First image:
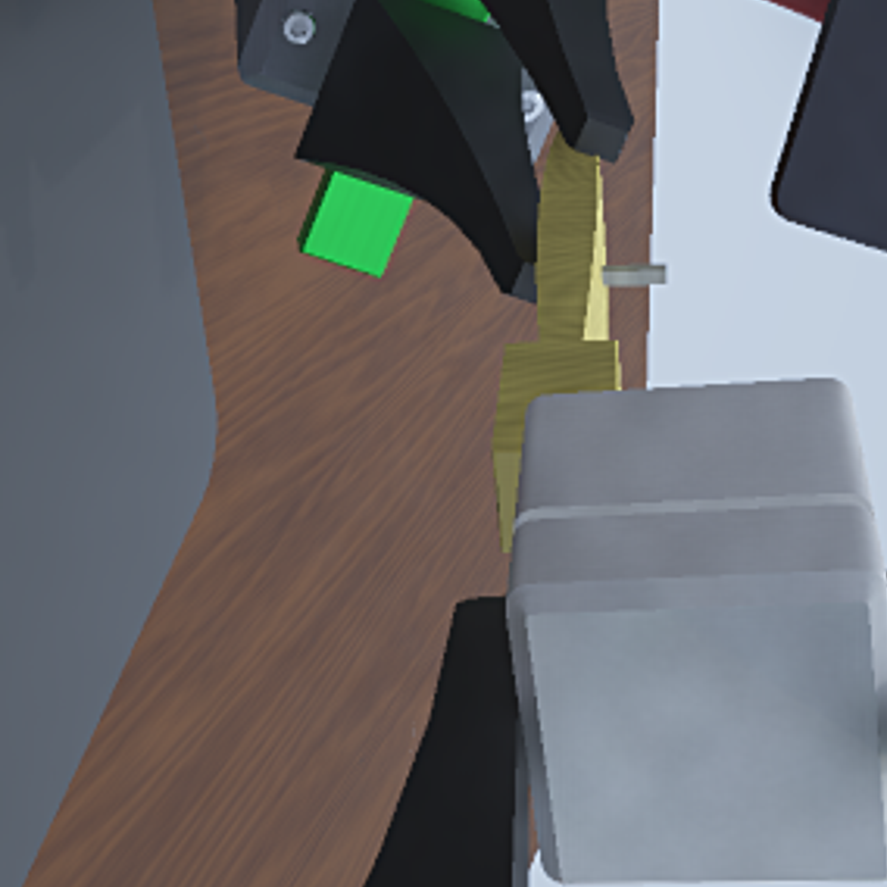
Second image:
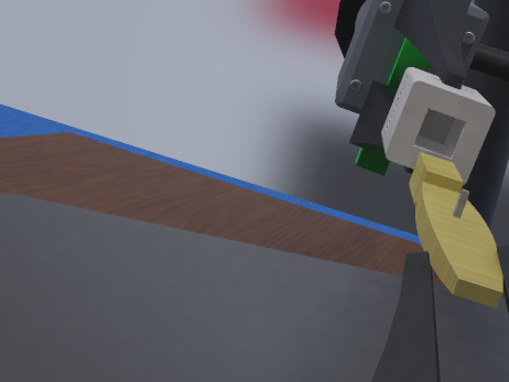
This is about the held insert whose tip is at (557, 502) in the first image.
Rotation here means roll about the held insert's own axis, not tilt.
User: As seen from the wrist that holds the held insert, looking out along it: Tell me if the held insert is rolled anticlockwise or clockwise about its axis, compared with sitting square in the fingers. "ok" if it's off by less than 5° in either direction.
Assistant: clockwise
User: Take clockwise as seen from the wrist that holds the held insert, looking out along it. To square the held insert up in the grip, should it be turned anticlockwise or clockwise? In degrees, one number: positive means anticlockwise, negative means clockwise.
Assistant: 26
